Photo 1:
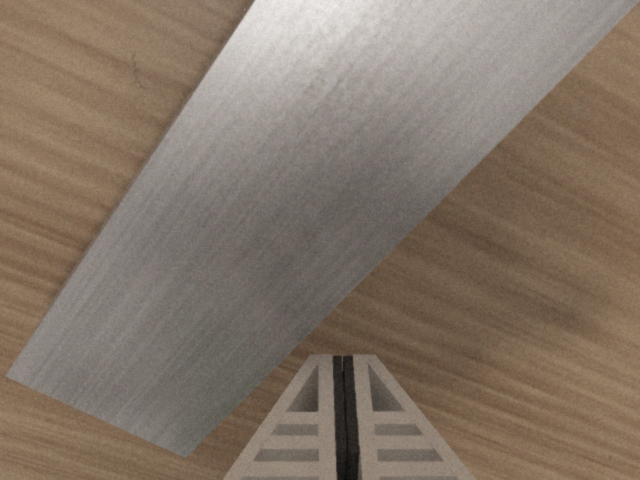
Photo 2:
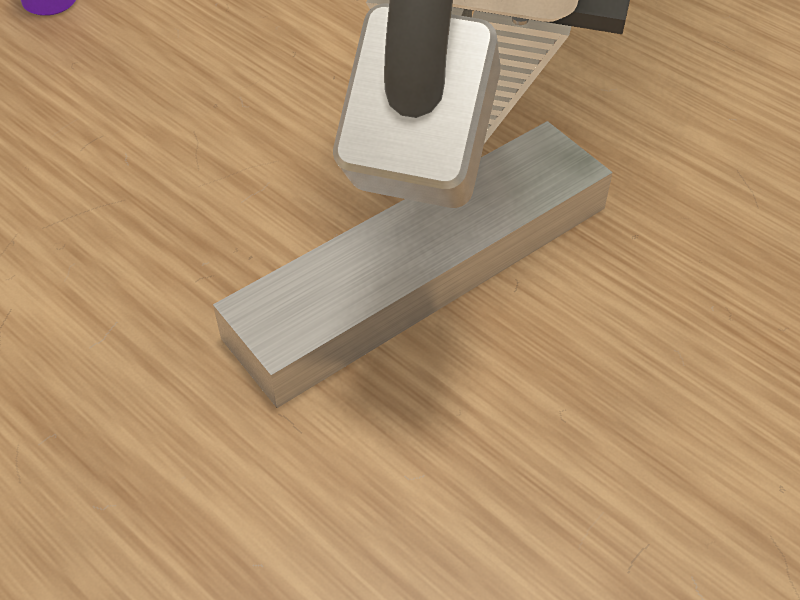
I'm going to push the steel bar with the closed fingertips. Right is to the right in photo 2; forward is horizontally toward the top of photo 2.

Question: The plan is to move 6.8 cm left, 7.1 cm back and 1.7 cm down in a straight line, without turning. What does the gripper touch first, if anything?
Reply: The steel bar
